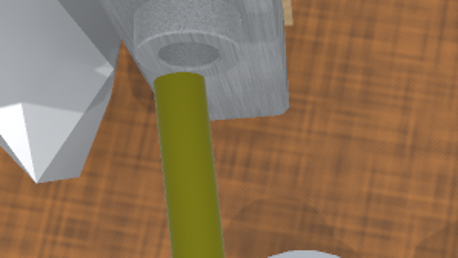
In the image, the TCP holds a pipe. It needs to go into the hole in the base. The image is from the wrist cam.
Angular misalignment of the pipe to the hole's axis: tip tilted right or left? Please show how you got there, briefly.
Tip at (179, 81)
30 mm back along its center line: (194, 221)
If it were straight, that would be at (183, 219)
The difference has a component of 10.6 px right
At about 4.94 px/mm, that's 10.6 / 4.94 = 2.1 mm
Its tail end leans asin(2.1 / 30) = 4° that way, so its tip points left
Answer: Left
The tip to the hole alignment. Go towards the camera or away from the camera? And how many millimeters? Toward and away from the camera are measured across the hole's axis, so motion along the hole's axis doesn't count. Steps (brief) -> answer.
Tip at (179, 81), hole at (189, 56)
Gap along the axis ≈ 6.9 mm
Pushed straight in, it lands at (178, 50)
Its miss has a component of 6.2 px towards the camera
Scale that way ≈ 2.06 px/mm
Offset = 6.2 / 2.06 = 3.0 mm
Answer: 3.0 mm away
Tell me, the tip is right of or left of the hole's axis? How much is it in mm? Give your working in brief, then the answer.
Tip at (179, 81), hole at (189, 56)
Gap along the axis ≈ 6.9 mm
Pushed straight in, it lands at (178, 50)
Its miss has a component of 10.8 px left
Scale that way ≈ 4.72 px/mm
Offset = 10.8 / 4.72 = 2.3 mm
Answer: 2.3 mm left
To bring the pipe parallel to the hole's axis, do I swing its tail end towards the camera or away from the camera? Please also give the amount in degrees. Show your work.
Tip at (179, 81)
30 mm back along its center line: (194, 221)
If it were straight, that would be at (183, 219)
The difference has a component of 2.5 px away from the camera
At about 1.16 px/mm, that's 2.5 / 1.16 = 2.2 mm
Its tail end leans asin(2.2 / 30) = 4° that way, so its tip points towards the camera
Answer: 4° towards
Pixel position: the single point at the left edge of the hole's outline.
(158, 56)
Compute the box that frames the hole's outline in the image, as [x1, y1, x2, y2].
[158, 43, 219, 69]
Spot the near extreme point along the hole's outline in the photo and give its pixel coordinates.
(188, 43)
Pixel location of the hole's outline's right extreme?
(219, 56)
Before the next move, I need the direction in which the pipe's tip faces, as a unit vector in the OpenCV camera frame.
[-0.12, -0.99, 0.12]
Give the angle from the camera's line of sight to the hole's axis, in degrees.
65
